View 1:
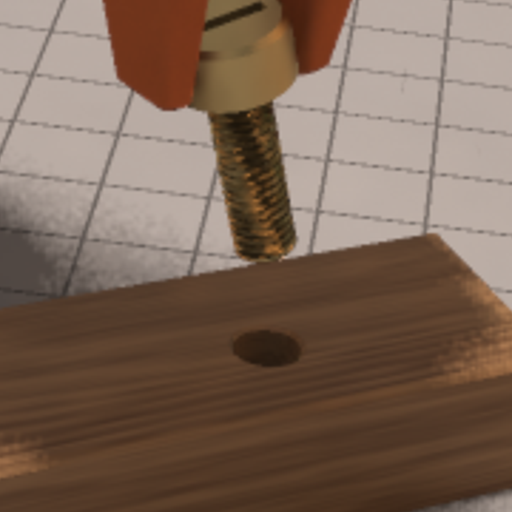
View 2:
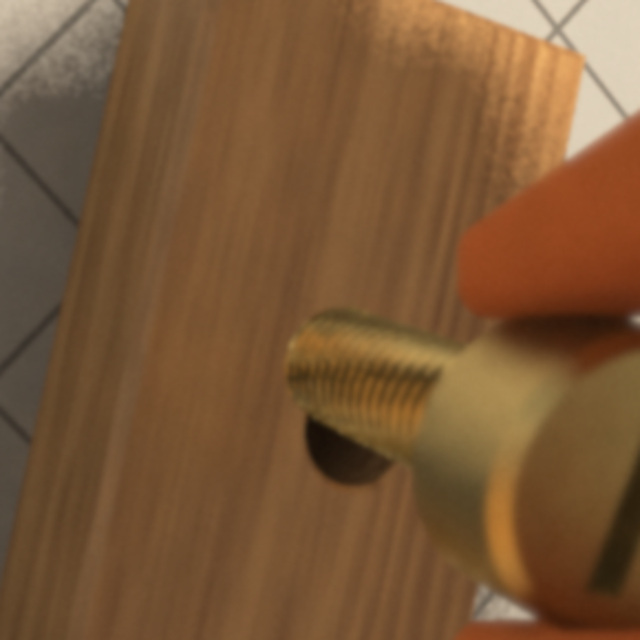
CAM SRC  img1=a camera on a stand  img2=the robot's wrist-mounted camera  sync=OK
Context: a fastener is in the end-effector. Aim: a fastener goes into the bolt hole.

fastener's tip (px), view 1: [265, 245]
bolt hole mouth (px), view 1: [267, 345]
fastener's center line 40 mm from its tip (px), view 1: [225, 25]
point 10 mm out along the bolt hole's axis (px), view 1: [273, 289]
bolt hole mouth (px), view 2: [357, 430]
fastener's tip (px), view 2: [335, 363]
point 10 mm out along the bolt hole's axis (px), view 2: [417, 428]
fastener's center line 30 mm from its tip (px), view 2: [535, 447]
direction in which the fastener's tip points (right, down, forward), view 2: [-0.24, -0.26, 0.93]
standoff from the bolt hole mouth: 11 mm
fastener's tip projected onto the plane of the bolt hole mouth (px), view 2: [272, 371]
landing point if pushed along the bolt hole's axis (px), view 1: [259, 308]
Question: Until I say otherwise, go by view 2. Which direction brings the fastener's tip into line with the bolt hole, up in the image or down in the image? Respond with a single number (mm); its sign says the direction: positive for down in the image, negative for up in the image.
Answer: 6
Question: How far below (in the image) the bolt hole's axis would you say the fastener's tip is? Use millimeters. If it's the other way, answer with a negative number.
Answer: -6
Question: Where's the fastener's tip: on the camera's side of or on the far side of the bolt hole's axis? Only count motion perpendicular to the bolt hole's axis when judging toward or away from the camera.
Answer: camera's side
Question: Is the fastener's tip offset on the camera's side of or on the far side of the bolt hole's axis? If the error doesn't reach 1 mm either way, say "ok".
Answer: camera's side
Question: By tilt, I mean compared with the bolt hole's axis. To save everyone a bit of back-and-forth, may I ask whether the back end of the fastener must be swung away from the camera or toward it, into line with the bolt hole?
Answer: Away
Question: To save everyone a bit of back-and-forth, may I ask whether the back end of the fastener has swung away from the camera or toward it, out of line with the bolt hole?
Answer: Toward
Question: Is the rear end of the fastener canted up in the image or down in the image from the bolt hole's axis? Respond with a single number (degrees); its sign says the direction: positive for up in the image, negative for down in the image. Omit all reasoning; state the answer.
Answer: -14
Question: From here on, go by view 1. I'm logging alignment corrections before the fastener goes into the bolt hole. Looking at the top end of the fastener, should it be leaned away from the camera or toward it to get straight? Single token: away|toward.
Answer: away
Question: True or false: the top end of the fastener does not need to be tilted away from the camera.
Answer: False
